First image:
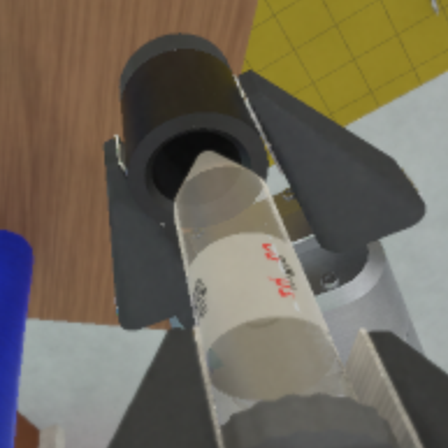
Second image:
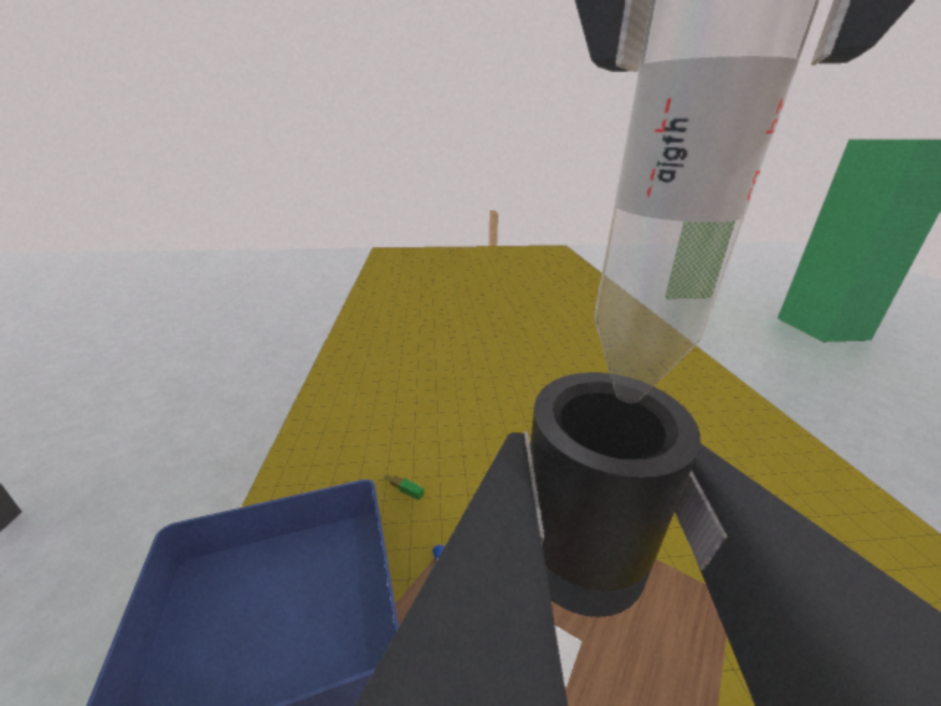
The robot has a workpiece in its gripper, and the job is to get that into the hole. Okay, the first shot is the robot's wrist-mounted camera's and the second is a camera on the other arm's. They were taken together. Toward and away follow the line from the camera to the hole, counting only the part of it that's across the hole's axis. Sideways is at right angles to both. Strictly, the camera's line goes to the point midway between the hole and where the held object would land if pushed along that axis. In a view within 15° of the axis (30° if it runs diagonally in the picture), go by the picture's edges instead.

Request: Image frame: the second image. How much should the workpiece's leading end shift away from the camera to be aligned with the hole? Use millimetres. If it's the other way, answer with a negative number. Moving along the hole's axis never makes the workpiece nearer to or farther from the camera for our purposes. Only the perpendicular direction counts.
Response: -6
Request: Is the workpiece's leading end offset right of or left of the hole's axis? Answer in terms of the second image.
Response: Right
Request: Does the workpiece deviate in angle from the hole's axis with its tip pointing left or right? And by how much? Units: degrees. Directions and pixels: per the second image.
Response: 0°
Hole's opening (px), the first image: (197, 174)
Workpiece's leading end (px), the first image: (207, 160)
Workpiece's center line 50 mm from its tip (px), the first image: (252, 308)
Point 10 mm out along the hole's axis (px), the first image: (203, 197)
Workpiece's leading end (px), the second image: (627, 396)
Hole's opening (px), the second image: (613, 415)
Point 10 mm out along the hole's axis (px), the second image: (621, 379)
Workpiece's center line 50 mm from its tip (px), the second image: (690, 154)
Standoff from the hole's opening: 2 mm
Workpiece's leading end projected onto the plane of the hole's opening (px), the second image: (625, 404)
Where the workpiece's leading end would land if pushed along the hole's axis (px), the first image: (206, 155)
